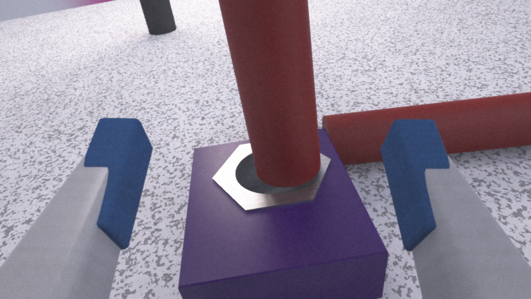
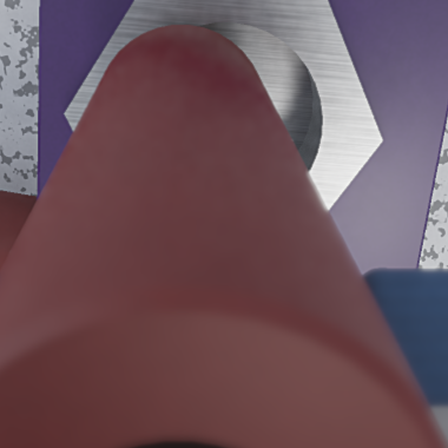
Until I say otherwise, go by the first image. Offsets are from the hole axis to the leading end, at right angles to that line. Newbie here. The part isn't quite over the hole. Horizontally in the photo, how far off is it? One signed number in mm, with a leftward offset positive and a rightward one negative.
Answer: -8.1 mm
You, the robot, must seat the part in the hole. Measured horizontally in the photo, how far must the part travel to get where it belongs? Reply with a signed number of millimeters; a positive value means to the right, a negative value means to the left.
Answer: -8.1 mm
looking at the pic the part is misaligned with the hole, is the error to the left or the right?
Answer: to the right
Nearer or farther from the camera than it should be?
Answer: nearer
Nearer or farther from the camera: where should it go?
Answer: farther
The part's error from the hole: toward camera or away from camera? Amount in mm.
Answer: Toward camera, 1.2 mm.
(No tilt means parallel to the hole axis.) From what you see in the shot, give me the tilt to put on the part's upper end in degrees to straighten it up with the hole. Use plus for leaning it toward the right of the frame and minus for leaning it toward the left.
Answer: 2°
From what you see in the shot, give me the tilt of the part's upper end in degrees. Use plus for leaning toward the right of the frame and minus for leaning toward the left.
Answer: -2°
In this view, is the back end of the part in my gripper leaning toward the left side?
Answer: Yes
